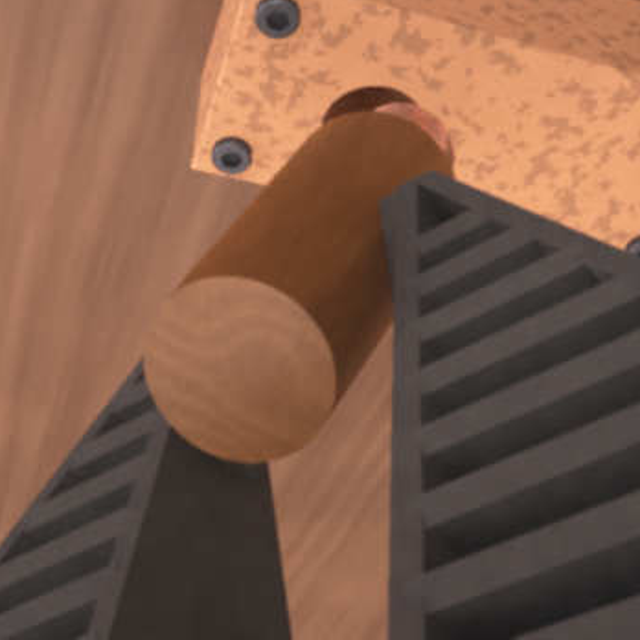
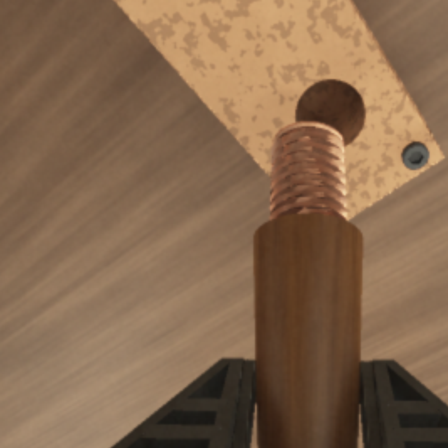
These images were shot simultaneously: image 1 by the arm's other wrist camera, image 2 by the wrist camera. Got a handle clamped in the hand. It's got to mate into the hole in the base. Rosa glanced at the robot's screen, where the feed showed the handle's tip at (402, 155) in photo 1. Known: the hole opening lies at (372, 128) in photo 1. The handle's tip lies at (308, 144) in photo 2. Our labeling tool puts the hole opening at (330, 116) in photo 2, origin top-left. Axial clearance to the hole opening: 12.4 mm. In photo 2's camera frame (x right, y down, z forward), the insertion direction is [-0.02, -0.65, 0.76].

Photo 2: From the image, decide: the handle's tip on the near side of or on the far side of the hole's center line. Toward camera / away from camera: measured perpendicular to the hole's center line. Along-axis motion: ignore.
far side
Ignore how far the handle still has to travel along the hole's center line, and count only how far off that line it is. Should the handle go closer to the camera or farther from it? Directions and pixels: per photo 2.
Closer
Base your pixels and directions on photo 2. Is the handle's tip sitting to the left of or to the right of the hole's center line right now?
left
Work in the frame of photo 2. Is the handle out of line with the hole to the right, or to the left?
left
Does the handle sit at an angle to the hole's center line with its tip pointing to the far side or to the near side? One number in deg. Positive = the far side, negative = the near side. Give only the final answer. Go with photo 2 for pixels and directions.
-29
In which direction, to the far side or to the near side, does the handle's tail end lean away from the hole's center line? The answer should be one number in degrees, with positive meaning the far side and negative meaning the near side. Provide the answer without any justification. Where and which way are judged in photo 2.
29
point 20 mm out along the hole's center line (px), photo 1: (381, 211)
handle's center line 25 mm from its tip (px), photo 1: (368, 200)
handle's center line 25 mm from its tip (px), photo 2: (308, 249)
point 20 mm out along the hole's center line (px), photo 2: (335, 152)
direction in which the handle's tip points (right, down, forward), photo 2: [0.00, -0.94, 0.35]
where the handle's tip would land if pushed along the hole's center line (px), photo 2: (307, 122)
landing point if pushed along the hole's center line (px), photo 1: (396, 106)
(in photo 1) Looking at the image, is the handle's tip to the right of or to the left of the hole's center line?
right
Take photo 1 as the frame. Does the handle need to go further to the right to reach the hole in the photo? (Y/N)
N
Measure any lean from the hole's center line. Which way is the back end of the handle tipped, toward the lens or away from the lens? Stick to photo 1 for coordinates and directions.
Toward the lens
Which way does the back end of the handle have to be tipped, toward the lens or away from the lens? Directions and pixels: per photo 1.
Away from the lens
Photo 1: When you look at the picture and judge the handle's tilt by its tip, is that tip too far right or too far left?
The tip is too far right.
